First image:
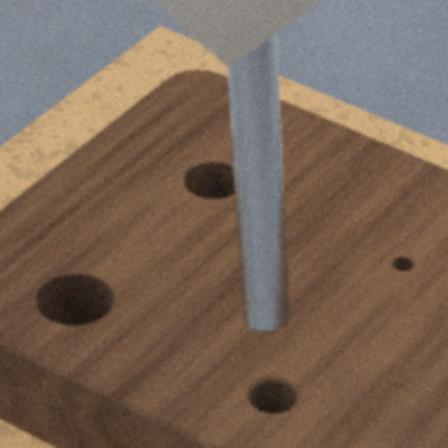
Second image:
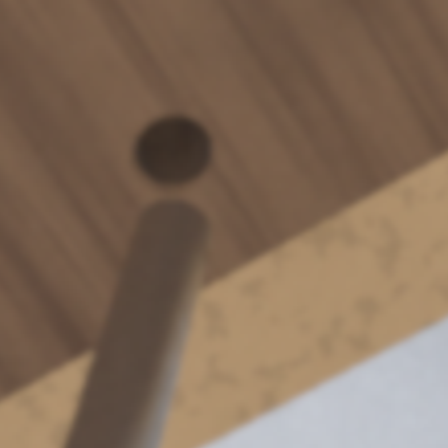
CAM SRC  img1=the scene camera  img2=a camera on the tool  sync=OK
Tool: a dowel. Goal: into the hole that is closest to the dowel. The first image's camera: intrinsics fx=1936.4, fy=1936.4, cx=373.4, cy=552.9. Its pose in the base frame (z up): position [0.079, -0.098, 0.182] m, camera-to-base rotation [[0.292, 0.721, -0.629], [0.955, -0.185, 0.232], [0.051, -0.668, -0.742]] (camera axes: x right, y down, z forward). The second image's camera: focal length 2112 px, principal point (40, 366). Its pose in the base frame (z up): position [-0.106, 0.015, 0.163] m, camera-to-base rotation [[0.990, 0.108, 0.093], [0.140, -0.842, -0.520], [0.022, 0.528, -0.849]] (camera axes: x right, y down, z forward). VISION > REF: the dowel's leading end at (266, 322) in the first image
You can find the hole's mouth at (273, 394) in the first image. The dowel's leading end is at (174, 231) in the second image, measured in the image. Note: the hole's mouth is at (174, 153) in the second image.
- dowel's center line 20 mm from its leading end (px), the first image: (258, 162)
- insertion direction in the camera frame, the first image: [-0.05, 0.67, 0.74]
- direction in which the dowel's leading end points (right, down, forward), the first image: [0.01, 0.80, 0.60]
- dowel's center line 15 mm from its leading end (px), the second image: (144, 335)
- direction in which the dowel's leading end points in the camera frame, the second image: [0.18, -0.50, 0.85]
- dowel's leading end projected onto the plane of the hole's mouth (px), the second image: (163, 161)
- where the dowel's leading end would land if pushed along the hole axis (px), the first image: (265, 391)

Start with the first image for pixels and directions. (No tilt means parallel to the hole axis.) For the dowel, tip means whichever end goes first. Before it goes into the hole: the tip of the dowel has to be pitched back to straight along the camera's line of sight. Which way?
Away from the lens

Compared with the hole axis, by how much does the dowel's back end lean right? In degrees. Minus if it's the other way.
-3

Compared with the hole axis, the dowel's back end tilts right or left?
left

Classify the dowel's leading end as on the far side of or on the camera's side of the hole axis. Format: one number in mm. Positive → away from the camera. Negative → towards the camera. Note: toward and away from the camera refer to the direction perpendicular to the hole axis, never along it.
0.5

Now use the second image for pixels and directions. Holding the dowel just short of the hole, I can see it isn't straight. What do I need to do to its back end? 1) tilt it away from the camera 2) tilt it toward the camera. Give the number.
1

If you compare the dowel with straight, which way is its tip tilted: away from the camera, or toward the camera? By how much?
Away from the camera, 4 degrees
